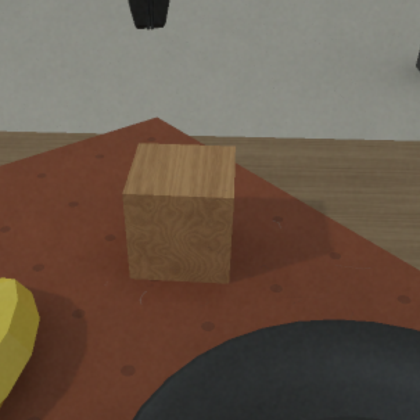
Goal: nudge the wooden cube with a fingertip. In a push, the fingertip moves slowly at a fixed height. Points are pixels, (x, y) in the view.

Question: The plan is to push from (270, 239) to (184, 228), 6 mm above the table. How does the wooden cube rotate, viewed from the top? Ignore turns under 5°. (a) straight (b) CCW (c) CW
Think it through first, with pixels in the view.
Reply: In the view, it goes mostly left.
The center of mass is at (183, 212). Projected to the push's height, it's at (183, 244).
The push's line passes above the center of mass.
Pushing left, above the center of mass, turns it counterclockwise.
Answer: b
